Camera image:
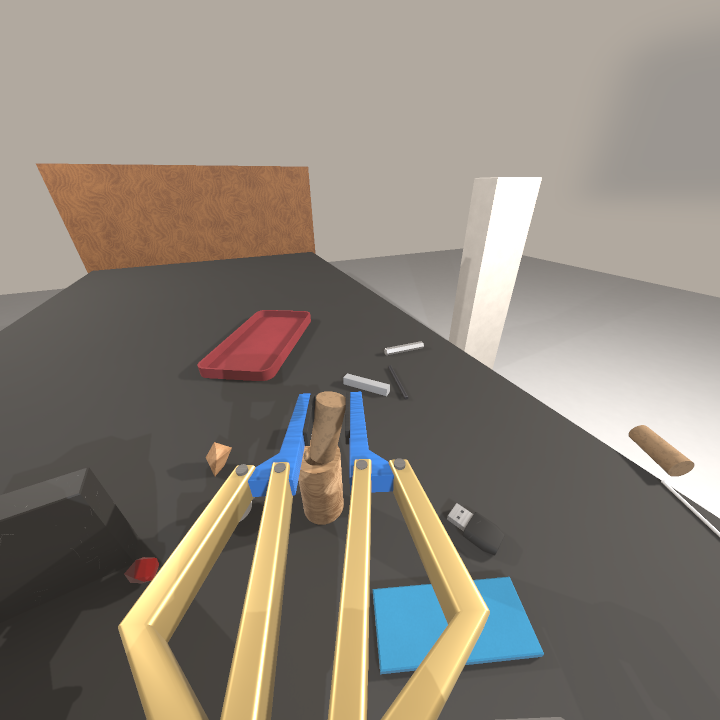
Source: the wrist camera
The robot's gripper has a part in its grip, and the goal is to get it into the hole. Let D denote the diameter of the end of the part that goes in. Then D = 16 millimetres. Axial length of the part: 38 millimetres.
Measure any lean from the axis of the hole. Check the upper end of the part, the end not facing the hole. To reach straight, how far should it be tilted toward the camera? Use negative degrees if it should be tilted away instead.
7°
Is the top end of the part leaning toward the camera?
No
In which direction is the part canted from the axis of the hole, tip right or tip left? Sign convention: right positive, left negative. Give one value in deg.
-13
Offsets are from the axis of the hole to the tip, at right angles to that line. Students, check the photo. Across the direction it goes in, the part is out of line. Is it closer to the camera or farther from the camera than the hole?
Closer
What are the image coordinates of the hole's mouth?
(317, 454)
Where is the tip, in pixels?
(322, 454)
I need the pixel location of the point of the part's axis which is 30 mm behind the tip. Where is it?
(329, 410)
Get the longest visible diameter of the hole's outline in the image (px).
28 px
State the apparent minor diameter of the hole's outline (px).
21 px
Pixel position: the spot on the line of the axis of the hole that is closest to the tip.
(317, 452)
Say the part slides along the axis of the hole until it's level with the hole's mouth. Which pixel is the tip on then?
(322, 456)
